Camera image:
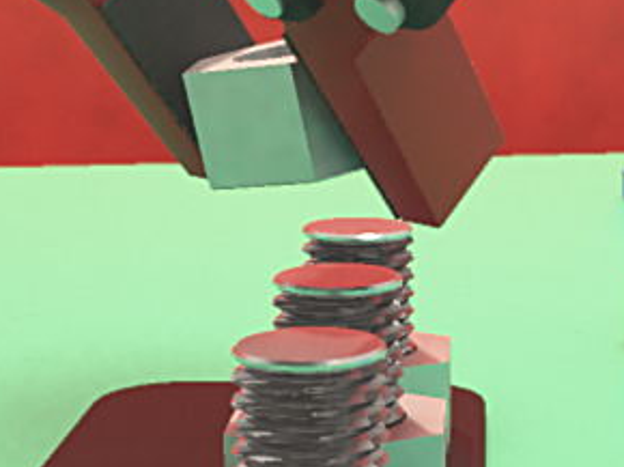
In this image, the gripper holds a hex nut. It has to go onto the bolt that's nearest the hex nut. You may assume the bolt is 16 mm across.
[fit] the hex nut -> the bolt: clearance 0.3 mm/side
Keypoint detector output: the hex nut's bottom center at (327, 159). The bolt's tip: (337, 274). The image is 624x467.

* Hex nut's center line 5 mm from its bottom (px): (318, 118)
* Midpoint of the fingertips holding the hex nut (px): (341, 157)
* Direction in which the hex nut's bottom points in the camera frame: [0.16, 0.95, 0.27]
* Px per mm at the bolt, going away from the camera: 1.7
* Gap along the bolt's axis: 13.8 mm
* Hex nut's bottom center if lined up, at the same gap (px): (336, 160)
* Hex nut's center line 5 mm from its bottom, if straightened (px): (326, 118)
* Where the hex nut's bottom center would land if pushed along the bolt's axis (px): (328, 273)
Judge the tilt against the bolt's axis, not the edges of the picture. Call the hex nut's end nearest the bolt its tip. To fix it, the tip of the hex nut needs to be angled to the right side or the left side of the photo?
It needs to be angled to the left side.
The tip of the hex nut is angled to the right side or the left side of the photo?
It is angled to the right side.
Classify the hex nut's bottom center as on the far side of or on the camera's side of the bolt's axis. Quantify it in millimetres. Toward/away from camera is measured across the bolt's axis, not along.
0.9 mm to the far side
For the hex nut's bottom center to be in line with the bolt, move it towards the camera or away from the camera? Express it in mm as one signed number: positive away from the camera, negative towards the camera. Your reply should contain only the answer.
-0.9
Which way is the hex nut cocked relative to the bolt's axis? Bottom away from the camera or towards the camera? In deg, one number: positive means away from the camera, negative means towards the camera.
1.5
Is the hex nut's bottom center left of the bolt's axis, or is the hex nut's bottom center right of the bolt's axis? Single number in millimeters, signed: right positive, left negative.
-1.1
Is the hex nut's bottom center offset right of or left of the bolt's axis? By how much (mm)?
1.1 mm left
